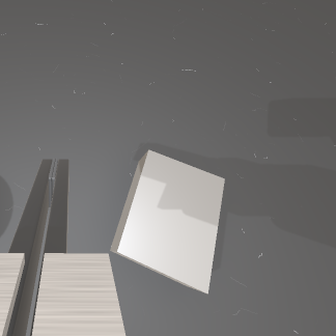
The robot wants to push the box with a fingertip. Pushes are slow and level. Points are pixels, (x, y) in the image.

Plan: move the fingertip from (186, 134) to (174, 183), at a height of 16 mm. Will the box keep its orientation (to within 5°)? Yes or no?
Yes
